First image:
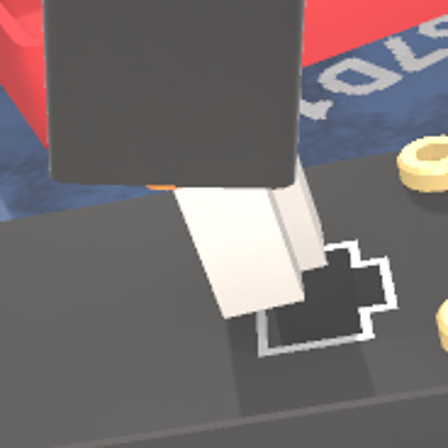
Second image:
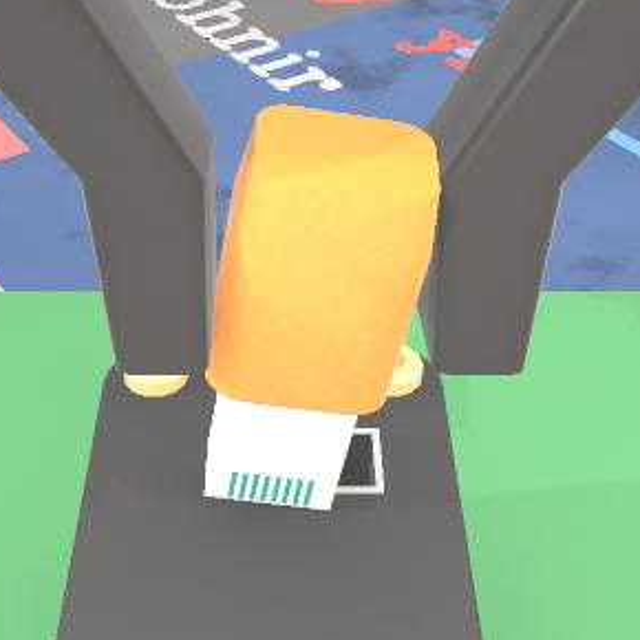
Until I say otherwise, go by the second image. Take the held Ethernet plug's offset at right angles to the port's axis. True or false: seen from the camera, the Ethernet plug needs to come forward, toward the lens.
False

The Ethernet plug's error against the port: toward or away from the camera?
Toward

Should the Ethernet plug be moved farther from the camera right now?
Yes

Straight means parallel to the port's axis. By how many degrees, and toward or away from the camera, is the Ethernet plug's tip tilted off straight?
5 degrees, away from the camera.

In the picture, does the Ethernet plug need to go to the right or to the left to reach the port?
It needs to go to the right.

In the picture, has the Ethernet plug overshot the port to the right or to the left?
It has overshot to the left.

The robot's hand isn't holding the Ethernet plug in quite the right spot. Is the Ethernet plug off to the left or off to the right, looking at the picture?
It's off to the left.

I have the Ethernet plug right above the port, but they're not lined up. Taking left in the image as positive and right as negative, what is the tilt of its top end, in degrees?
-10°

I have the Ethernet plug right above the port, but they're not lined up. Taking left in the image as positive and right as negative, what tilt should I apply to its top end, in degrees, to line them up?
10°

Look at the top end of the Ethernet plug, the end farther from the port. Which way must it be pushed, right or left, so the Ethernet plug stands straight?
Left
